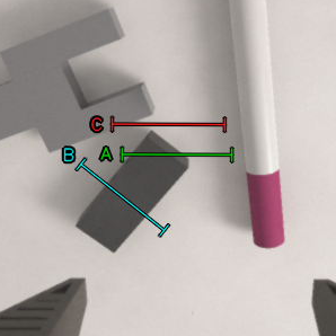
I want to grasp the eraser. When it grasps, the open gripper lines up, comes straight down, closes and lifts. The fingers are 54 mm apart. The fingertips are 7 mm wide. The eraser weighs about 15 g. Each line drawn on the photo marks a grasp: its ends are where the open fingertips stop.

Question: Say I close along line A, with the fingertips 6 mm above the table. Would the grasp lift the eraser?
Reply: No
